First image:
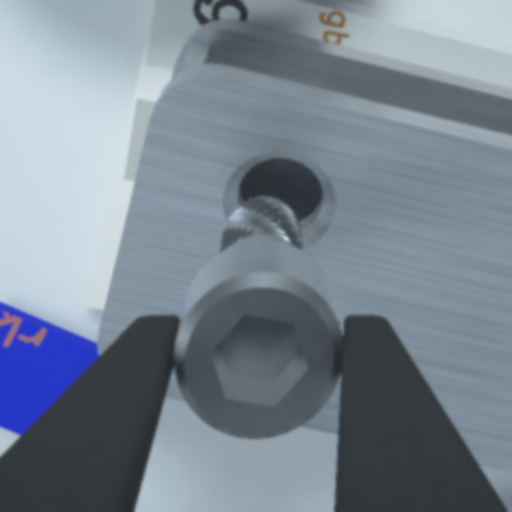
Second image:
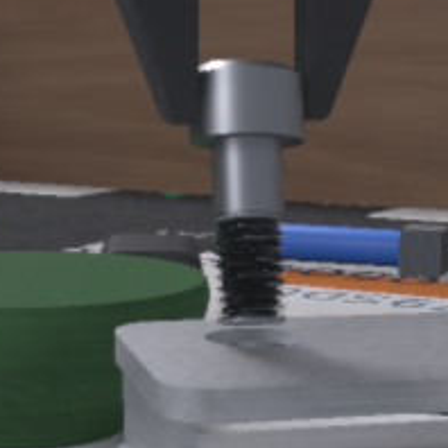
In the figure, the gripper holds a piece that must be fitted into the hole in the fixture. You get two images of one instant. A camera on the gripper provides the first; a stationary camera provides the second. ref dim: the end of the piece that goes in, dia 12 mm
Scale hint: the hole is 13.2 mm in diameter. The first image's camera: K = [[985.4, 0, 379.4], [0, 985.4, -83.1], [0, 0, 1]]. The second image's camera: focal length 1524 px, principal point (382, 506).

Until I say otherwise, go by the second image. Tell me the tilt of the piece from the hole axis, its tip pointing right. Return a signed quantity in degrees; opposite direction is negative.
1

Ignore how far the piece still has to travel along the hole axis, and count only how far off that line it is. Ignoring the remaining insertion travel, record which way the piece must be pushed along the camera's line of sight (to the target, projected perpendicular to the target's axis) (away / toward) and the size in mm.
Away, 4.1 mm

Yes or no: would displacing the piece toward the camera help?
No

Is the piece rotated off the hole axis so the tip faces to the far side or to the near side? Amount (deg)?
13° to the near side

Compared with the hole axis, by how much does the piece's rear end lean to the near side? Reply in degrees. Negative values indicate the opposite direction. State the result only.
-13

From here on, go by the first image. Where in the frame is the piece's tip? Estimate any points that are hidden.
(262, 234)

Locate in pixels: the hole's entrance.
(279, 203)

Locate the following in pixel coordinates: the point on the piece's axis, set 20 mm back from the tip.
(261, 286)

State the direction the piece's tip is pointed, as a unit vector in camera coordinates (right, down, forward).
[-0.11, -0.02, 0.99]

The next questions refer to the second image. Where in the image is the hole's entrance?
(255, 337)

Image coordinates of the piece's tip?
(252, 323)

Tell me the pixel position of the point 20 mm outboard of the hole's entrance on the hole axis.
(254, 215)

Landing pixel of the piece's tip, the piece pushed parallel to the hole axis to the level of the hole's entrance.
(252, 341)

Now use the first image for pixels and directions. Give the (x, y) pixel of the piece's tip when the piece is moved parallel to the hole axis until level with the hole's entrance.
(264, 223)

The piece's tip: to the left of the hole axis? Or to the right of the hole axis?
Left
